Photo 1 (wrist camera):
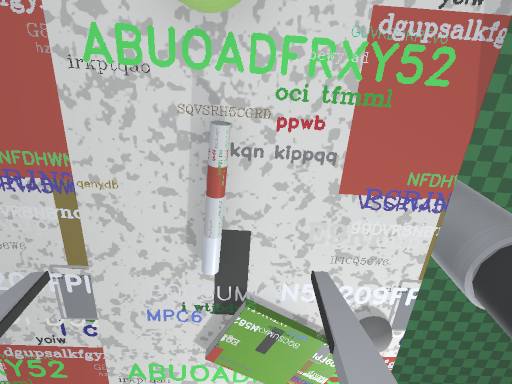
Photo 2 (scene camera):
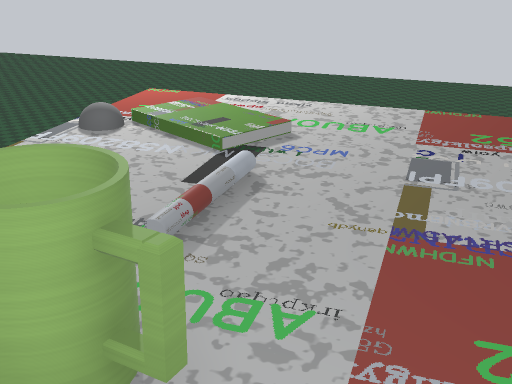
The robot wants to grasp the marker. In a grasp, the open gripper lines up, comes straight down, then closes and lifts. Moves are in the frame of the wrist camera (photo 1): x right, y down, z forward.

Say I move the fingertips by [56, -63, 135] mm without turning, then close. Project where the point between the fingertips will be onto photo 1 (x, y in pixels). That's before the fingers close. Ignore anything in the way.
[288, 155]

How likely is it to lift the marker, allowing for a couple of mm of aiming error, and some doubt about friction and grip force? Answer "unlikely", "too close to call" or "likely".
unlikely
